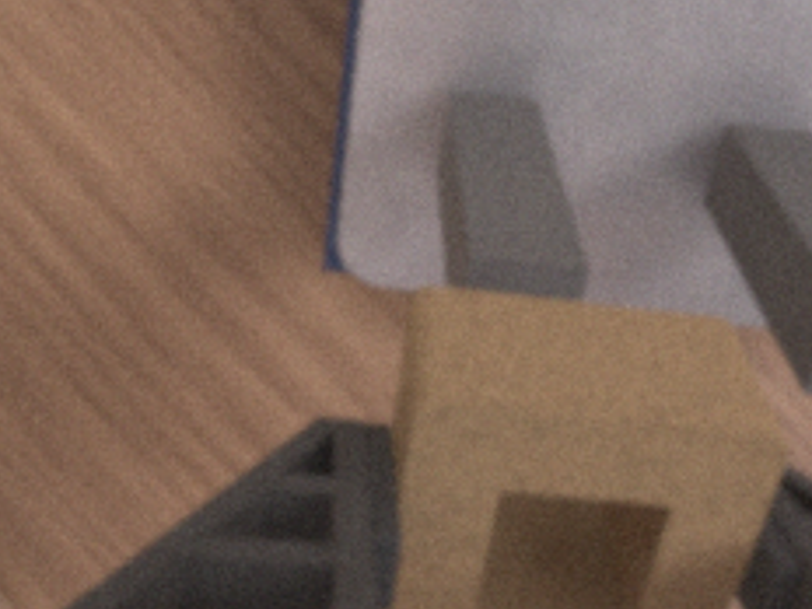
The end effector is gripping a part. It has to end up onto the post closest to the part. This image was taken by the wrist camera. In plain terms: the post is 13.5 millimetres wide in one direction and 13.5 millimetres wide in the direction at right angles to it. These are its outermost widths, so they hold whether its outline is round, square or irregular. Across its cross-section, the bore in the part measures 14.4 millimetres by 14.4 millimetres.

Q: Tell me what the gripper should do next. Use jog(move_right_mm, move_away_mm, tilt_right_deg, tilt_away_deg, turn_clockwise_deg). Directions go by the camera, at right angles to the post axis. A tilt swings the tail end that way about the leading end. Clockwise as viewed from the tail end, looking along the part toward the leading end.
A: jog(-0.3, -0.1, 0, 0, 0)
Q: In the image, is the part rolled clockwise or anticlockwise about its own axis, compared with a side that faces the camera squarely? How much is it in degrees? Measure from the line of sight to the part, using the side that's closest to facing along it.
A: 20 degrees clockwise
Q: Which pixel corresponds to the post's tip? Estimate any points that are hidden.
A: x=519, y=315
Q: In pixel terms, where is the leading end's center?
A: x=543, y=432
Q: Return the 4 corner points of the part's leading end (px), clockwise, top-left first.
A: x=412, y=282, x=735, y=316, x=655, y=560, x=374, y=534
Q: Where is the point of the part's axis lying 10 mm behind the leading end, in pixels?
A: x=555, y=496
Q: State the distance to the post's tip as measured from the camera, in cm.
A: 13.6 cm
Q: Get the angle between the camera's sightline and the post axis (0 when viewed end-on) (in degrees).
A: 30
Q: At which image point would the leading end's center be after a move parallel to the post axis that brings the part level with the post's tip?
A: x=521, y=315
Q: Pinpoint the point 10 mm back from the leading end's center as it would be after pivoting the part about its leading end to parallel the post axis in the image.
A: x=555, y=496
